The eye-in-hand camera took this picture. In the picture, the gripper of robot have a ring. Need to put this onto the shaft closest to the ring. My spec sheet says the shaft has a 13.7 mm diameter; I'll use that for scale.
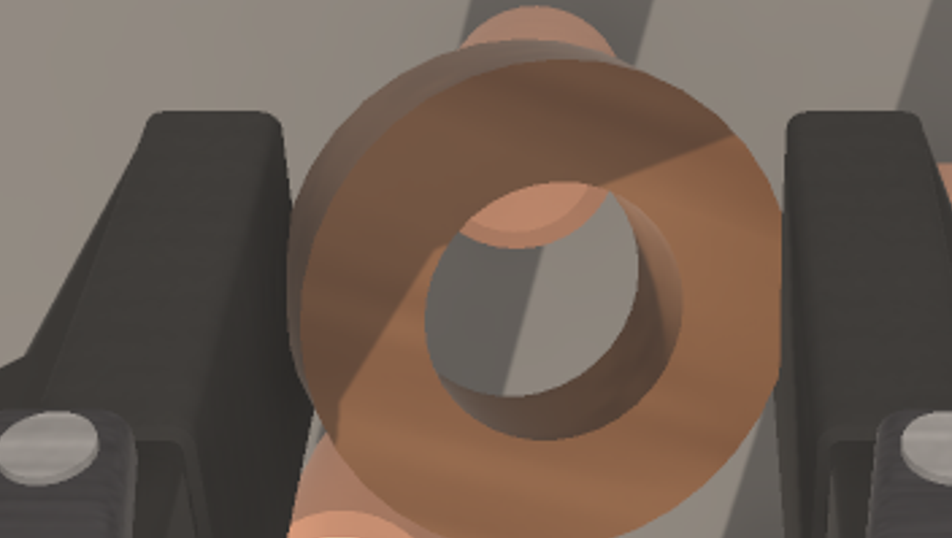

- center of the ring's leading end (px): (519, 276)
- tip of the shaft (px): (513, 150)
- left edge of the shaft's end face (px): (430, 150)
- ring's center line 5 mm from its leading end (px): (539, 296)
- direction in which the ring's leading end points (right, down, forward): [-0.31, -0.25, 0.92]
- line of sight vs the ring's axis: 20 degrees
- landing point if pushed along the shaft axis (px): (523, 260)
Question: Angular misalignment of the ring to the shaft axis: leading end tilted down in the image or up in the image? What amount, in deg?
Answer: 2 degrees up
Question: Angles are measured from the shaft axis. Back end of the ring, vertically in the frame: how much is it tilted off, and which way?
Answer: 2°, down
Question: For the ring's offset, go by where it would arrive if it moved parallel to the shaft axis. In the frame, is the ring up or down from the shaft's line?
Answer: It's down from the line in the frame.
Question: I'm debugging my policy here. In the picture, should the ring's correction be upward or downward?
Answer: Upward
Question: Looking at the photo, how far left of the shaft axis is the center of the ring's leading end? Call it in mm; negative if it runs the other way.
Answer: -0.6
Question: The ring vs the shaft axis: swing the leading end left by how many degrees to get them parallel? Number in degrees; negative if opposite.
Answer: -18
